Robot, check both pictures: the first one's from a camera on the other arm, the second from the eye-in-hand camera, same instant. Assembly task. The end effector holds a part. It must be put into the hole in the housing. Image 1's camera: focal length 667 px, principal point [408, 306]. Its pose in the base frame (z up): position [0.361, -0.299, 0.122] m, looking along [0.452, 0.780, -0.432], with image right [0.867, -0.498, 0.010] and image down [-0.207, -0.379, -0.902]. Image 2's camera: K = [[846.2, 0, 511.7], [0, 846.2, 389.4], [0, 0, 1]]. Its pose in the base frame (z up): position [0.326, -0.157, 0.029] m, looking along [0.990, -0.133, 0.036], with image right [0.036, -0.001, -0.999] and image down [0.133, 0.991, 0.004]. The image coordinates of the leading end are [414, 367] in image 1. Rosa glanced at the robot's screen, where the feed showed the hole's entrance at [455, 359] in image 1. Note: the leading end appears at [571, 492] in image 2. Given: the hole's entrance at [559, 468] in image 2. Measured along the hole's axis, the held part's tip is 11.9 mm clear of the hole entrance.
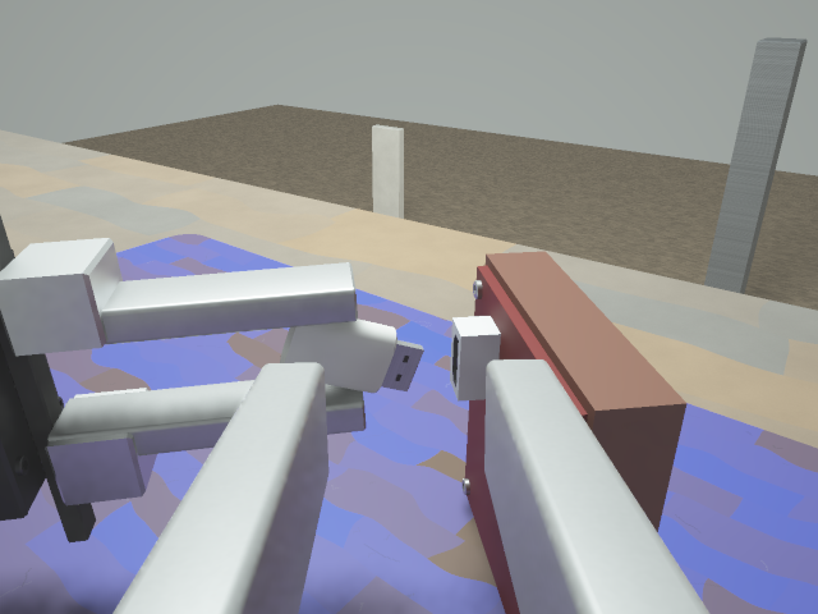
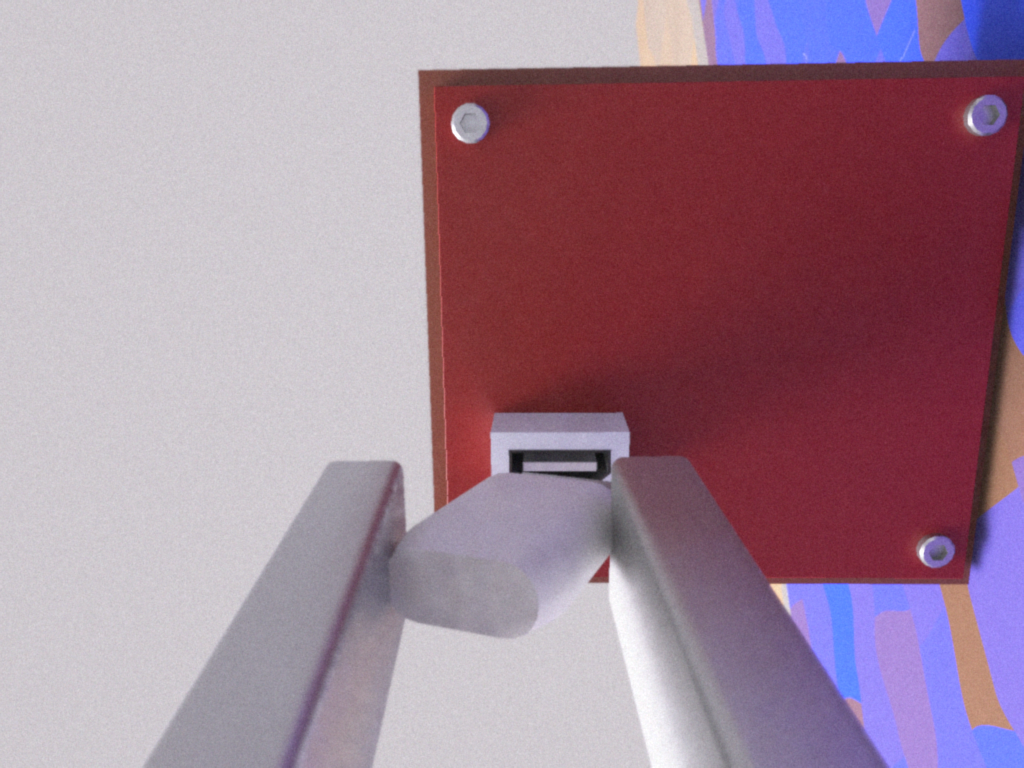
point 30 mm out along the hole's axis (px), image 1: [350, 366]
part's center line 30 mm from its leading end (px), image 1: [312, 345]
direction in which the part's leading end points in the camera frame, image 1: [0.92, 0.22, 0.33]
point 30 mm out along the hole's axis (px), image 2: [565, 551]
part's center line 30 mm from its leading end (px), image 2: [485, 569]
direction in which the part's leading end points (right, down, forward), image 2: [0.37, -0.16, 0.92]
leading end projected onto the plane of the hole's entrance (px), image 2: [568, 464]
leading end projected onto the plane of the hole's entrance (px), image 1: [455, 364]
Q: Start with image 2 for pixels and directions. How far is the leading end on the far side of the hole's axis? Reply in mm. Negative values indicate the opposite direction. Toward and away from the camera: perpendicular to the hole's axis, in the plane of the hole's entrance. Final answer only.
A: -0.5
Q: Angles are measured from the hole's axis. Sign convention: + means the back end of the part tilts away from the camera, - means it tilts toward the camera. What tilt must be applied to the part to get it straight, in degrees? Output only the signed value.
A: +5.5
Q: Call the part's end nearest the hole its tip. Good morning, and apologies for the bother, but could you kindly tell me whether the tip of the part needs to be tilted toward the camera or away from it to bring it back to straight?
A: Toward
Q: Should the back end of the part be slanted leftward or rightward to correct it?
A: It should be slanted rightward.
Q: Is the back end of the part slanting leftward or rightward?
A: It slants leftward.
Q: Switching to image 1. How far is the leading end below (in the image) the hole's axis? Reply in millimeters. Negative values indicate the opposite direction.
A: 1.4
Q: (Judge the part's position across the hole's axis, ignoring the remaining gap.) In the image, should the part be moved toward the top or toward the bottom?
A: Top
